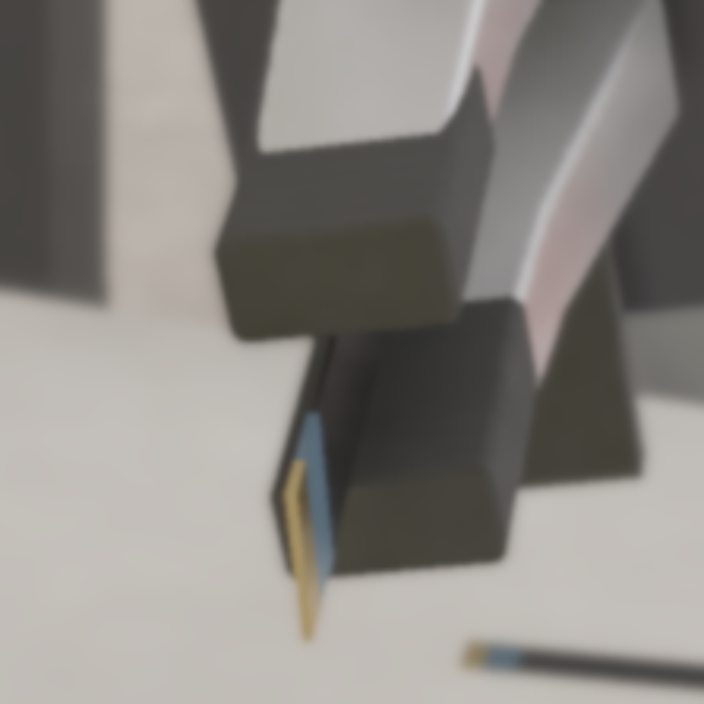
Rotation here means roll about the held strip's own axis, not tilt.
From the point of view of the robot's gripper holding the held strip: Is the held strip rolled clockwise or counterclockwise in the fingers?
counterclockwise
